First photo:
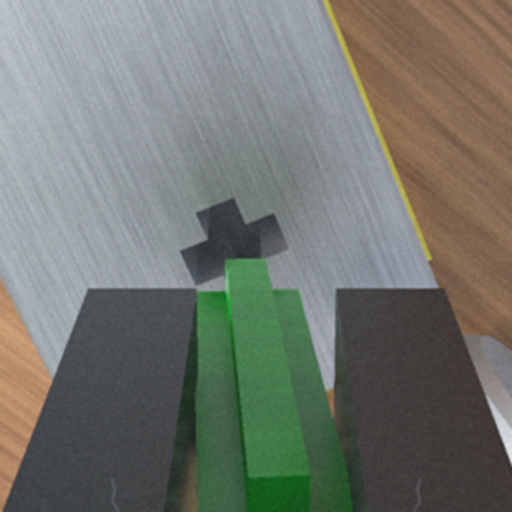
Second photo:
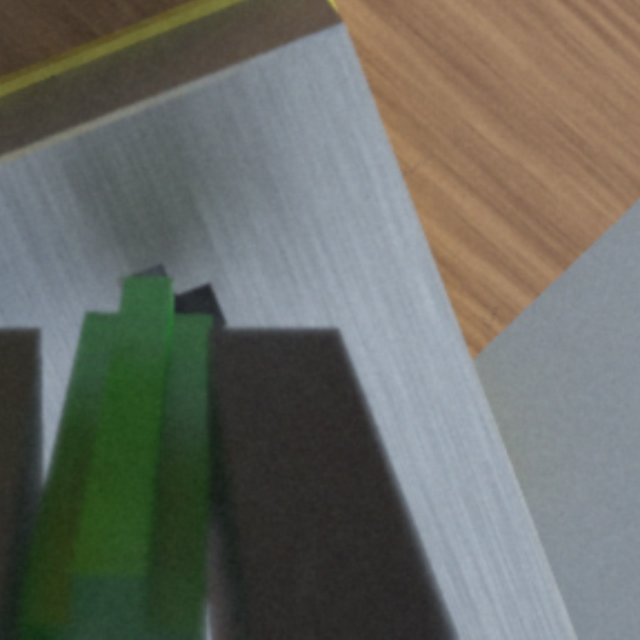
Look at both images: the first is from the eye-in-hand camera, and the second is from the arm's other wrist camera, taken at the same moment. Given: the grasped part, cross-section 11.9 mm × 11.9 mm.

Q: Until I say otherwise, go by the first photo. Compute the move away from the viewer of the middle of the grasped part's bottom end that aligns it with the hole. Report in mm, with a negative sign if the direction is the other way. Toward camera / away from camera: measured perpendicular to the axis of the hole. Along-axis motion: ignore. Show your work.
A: The first photo: tip at [246, 308], hole at [234, 249]
The second photo: tip at [148, 335], hole at [162, 324]
Let g be the gap along the axis, d the offset away from the first photo's camera, and s the offset to the right in the first photo
s ≈ 1.3 mm
In the first photo it looks 6.6 mm out along the axis: 0.36 g + 0.93 d - 0.01 s = 6.6
In the second photo it looks 1.0 mm out along the axis: 0.42 g - 0.91 d = 1.0
Solving: g = 9.7 mm, d = 3.4 mm
So: -3.4
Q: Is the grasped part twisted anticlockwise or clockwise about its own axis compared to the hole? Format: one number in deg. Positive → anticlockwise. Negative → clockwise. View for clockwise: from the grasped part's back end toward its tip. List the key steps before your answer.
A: Across its tip, its midline runs from [193, 310] to [298, 307]
Matched to the hole, that would run from [197, 328] to [294, 288]
So it's rolled about 22° clockwise
So: -22
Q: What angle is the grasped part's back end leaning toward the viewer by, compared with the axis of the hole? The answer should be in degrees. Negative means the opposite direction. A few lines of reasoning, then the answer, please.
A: Tip at [246, 308]
30 mm back along its center line: [265, 448]
If it were straight, that would be at [249, 455]
The difference has a component of 6.3 px toward the viewer
At about 10.41 px/mm, that's 6.3 / 10.41 = 0.6 mm
Its back end leans asin(0.6 / 30) = 1° that way, so its tip points away from the viewer
So: 1
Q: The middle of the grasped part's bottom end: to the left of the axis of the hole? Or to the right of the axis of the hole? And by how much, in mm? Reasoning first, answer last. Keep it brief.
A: Tip at [246, 308], hole at [234, 249]
Gap along the axis ≈ 9.6 mm
Pushed straight in, it lands at [245, 275]
Its miss has a component of 10.4 px to the right
Scale that way ≈ 8.22 px/mm
Offset = 10.4 / 8.22 = 1.3 mm
So: 1.3 mm right
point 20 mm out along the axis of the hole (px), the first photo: [234, 321]
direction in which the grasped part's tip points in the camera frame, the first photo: [-0.07, -0.20, 0.98]
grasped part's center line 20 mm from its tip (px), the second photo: [134, 448]
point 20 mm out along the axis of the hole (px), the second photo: [162, 422]
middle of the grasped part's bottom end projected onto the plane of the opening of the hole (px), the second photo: [149, 294]
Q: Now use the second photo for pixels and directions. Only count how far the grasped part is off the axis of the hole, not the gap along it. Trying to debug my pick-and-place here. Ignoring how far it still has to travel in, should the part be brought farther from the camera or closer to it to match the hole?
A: Farther
